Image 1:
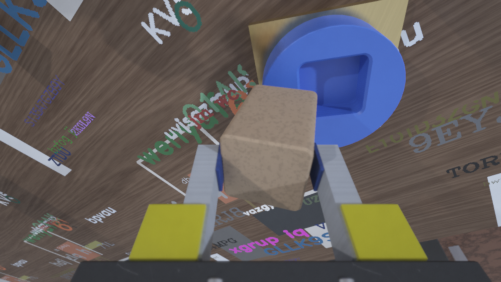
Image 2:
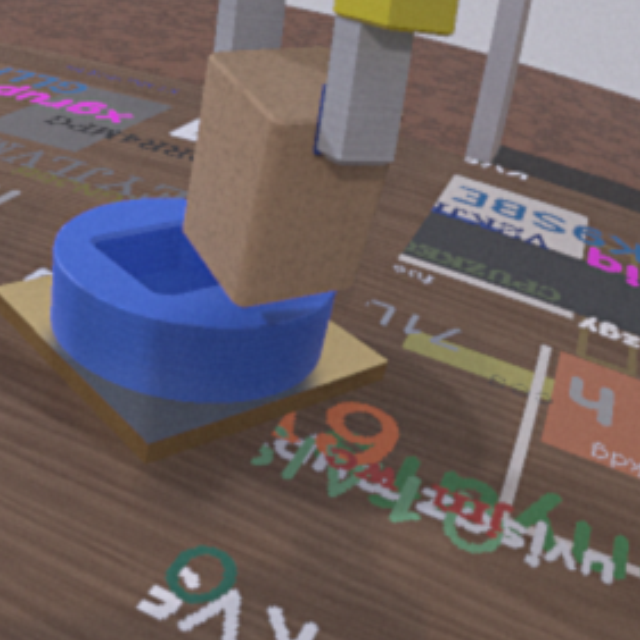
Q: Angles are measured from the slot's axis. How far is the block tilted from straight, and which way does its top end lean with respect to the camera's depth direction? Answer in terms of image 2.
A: 11 degrees, top end toward the camera
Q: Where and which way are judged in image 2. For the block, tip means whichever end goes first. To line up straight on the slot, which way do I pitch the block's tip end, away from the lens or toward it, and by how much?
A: Toward the lens, 11°
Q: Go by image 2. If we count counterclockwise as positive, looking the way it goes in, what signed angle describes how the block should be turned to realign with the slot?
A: 11°
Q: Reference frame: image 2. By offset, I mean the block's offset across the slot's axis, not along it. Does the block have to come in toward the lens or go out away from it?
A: out
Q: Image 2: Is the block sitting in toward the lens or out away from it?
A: in
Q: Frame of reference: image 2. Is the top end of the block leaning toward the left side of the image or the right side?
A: Right side
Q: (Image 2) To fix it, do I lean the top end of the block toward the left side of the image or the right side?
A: Left side
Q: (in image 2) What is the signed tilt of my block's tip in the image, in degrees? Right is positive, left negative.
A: -2°
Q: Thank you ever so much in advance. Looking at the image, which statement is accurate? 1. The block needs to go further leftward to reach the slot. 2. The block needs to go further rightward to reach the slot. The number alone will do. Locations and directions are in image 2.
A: 1
